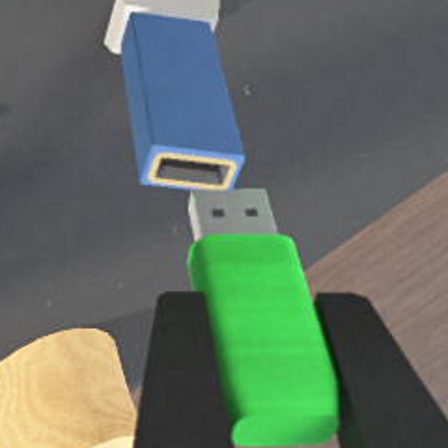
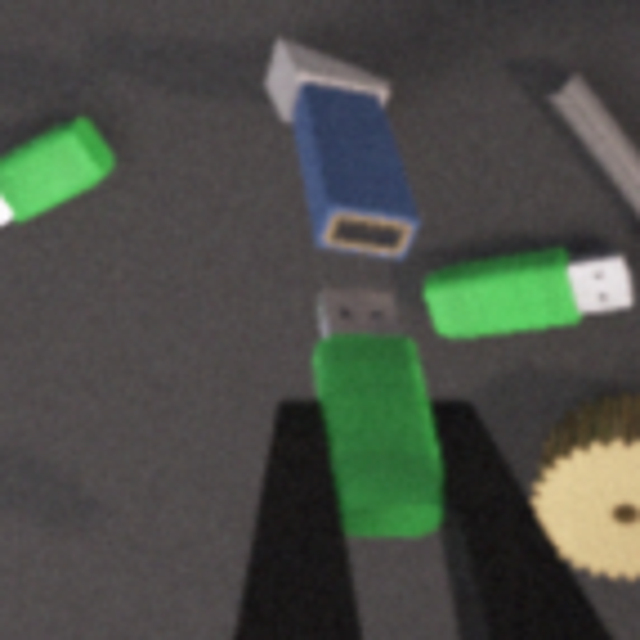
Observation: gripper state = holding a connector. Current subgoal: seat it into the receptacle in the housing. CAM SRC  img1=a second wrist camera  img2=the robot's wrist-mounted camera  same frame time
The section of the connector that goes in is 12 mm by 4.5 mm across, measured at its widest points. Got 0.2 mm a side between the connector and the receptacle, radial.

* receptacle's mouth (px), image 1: (192, 171)
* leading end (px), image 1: (226, 198)
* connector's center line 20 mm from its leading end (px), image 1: (249, 291)
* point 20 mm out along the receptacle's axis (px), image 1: (209, 255)
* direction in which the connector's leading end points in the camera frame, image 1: [-0.03, -0.69, 0.73]
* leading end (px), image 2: (354, 300)
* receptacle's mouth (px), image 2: (368, 233)
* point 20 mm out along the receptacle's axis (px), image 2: (387, 314)
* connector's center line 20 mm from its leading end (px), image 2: (370, 389)
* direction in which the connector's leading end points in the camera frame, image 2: [0.02, -0.68, 0.73]
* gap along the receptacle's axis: 12 mm
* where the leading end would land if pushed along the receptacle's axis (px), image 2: (345, 254)
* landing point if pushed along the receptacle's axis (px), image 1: (215, 151)
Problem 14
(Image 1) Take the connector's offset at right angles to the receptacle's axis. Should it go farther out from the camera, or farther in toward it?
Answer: Farther out from the camera, 4 mm.
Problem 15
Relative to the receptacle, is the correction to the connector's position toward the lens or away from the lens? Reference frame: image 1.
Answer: Away from the lens
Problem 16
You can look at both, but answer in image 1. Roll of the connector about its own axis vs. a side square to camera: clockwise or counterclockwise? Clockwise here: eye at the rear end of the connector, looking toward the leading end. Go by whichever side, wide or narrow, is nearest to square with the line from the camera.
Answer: clockwise
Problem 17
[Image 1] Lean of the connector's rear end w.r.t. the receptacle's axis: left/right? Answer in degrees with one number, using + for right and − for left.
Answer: 1
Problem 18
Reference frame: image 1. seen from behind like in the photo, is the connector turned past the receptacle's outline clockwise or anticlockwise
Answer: anticlockwise
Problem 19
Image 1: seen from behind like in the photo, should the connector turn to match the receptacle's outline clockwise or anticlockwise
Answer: clockwise
